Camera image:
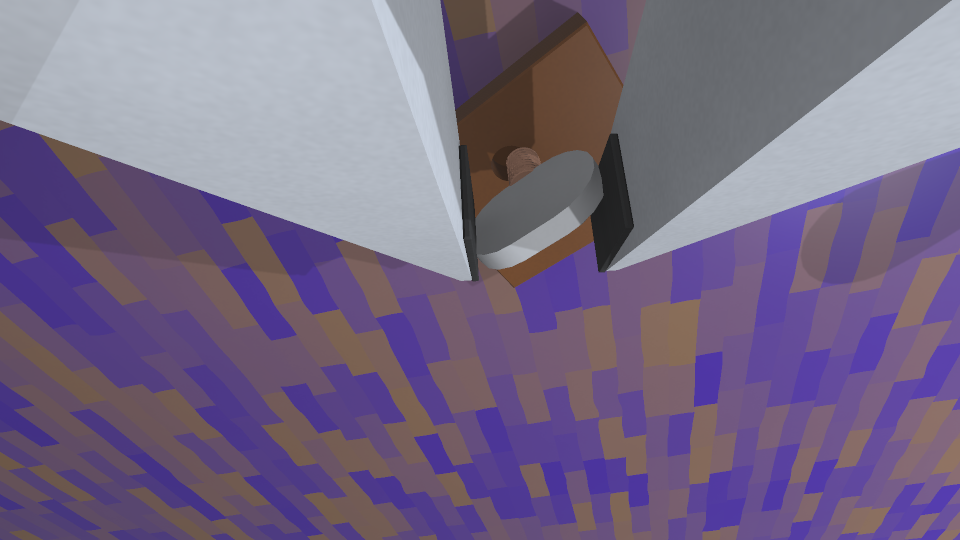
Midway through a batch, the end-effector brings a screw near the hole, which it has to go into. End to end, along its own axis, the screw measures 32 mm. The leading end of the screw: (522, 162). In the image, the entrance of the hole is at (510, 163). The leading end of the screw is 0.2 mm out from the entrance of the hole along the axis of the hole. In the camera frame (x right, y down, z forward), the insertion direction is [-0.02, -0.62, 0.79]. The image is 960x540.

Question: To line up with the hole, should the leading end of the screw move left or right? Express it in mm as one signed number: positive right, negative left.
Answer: -2.9
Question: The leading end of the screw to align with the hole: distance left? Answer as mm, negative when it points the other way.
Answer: 2.9
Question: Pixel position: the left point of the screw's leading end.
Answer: (506, 165)
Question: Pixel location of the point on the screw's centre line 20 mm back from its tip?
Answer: (532, 205)
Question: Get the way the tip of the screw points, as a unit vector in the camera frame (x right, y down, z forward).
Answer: [-0.02, -0.62, 0.79]
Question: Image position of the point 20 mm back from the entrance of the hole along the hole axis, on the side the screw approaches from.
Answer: (517, 207)
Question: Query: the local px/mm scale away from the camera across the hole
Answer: 3.9
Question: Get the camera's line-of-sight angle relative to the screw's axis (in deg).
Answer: 26
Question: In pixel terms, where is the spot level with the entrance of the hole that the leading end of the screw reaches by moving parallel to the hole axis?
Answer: (522, 162)
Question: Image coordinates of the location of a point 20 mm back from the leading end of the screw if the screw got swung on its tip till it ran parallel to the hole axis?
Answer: (532, 205)
